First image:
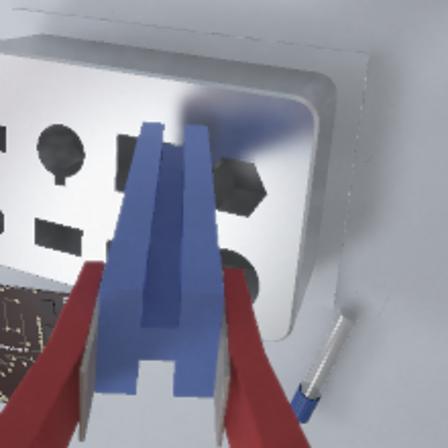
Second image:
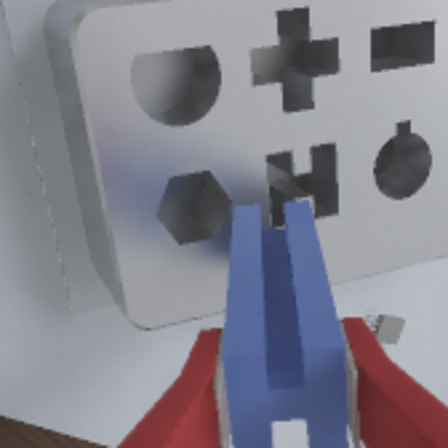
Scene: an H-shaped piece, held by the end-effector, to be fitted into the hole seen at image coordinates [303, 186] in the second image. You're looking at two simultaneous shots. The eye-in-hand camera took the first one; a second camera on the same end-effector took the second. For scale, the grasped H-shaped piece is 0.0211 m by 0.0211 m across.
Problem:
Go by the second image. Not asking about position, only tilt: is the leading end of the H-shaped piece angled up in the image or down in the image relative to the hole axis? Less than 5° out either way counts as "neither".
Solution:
neither

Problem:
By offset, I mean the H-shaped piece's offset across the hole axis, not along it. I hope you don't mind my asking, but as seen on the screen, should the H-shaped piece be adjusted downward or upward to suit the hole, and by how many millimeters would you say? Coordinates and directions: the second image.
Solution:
Upward, 11.8 mm

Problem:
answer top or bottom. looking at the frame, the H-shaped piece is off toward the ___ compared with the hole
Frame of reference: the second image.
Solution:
bottom

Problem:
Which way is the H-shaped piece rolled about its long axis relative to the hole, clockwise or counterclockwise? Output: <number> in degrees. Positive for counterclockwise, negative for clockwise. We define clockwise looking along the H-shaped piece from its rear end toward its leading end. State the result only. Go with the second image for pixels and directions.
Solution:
-1

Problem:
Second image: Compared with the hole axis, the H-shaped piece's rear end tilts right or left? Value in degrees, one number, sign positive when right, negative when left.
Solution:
-21

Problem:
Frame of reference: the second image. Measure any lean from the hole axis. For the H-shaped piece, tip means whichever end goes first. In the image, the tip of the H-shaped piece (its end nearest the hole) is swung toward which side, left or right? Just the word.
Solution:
right

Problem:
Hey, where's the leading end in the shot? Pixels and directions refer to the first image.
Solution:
(172, 154)

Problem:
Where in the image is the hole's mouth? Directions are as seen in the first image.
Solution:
(143, 168)

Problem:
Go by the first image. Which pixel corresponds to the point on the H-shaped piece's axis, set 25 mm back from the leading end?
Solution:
(170, 185)

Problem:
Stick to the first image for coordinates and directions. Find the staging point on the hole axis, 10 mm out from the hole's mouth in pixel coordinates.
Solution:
(130, 177)

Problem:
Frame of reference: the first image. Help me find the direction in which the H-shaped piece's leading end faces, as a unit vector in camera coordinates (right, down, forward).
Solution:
[-0.04, -0.24, 0.97]

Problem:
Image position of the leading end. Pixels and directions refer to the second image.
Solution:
(274, 239)

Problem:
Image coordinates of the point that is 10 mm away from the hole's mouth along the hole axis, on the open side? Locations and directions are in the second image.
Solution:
(318, 194)

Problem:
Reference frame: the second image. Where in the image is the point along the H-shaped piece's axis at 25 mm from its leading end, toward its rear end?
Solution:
(276, 270)

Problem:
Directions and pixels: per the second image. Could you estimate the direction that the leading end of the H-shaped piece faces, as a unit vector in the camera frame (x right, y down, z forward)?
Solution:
[-0.04, -0.45, 0.89]

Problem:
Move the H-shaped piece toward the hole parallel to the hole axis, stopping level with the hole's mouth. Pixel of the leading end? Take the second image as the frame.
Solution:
(262, 230)

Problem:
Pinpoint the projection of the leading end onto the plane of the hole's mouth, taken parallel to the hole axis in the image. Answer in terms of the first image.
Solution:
(183, 146)

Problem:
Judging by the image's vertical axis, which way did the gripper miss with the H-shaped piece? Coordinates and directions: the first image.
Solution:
Up

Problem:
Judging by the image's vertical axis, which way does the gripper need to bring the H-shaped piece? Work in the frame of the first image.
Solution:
Down
